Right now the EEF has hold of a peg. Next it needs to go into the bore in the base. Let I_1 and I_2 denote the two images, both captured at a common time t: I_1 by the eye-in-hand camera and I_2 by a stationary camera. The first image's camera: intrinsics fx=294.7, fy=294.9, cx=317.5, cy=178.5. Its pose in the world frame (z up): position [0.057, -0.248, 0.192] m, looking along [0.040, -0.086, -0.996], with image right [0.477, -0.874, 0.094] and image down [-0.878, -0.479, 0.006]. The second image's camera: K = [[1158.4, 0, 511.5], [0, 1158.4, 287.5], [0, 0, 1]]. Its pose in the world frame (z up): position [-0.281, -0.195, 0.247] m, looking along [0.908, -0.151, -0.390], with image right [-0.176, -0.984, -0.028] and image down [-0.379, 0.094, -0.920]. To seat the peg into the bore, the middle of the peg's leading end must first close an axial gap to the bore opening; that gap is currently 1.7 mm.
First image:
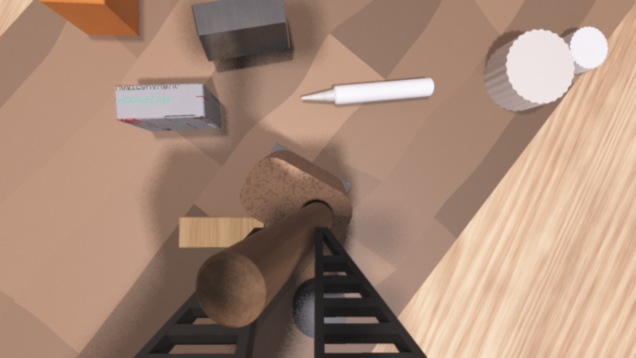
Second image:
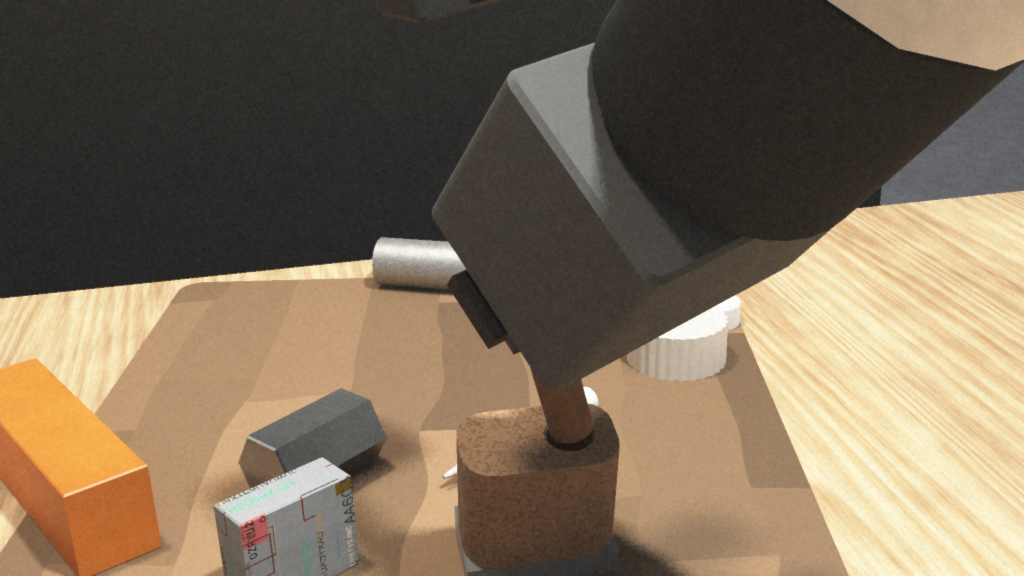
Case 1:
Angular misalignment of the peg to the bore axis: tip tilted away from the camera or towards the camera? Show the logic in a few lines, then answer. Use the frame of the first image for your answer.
Tip at (317, 217)
50 mm back along its center line: (284, 244)
If it were straight, that would be at (317, 269)
The difference has a component of 21.4 px towards the camera
At about 3.08 px/mm, that's 21.4 / 3.08 = 6.9 mm
Its rear end leans asin(6.9 / 50) = 8° that way, so its tip points away from the camera
Final answer: away
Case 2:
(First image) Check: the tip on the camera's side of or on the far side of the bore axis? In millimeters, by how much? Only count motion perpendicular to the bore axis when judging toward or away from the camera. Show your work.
The first image: tip at (317, 217), bore at (316, 215)
The second image: tip at (572, 429), bore at (569, 433)
Let g be the gap along the axis, d the offset away from the first image's camera, and s the offset to the right in the first image
s ≈ 0.7 mm
In the first image it looks 1.0 mm out along the axis: 0.3 g + 0.95 d - 0.01 s = 1.0
In the second image it looks 1.3 mm out along the axis: 0.75 g - 0.49 d + 0.45 s = 1.3
Solving: g = 1.7 mm, d = 0.5 mm
Final answer: far side, 0.5 mm
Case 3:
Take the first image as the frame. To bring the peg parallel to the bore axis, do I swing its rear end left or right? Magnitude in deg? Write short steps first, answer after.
Tip at (317, 217)
50 mm back along its center line: (284, 244)
If it were straight, that would be at (317, 269)
The difference has a component of 32.9 px left
At about 3.29 px/mm, that's 32.9 / 3.29 = 10.0 mm
Its rear end leans asin(10.0 / 50) = 12° that way, so its tip points right
Final answer: right, 12°
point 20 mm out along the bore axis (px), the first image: (315, 230)
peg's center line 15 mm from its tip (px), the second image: (562, 396)
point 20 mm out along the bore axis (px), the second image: (571, 386)
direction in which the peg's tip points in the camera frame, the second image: [0.24, 0.79, 0.56]
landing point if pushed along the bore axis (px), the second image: (571, 433)
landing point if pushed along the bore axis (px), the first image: (317, 216)
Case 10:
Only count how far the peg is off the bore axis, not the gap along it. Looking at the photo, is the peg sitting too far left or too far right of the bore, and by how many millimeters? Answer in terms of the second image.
Too far right, 0.9 mm
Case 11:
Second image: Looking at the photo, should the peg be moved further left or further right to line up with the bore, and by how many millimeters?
Further left, 0.9 mm
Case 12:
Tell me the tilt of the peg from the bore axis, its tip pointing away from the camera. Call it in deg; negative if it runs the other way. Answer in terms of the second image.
2
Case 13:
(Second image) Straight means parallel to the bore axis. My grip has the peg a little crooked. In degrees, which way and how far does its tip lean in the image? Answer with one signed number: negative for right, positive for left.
-14°
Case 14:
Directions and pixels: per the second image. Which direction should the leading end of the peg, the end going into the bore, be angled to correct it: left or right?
left
